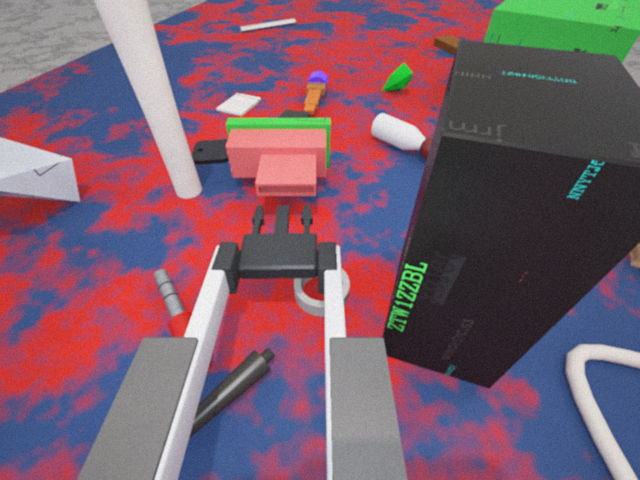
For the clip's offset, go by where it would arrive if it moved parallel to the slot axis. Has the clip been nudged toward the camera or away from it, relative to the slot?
Toward it

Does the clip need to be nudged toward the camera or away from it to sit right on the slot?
Away from it

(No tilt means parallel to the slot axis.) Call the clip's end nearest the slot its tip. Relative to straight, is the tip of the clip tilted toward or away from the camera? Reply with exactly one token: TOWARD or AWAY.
AWAY

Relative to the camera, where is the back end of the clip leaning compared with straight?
Toward the camera

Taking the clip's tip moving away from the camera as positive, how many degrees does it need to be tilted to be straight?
-2°
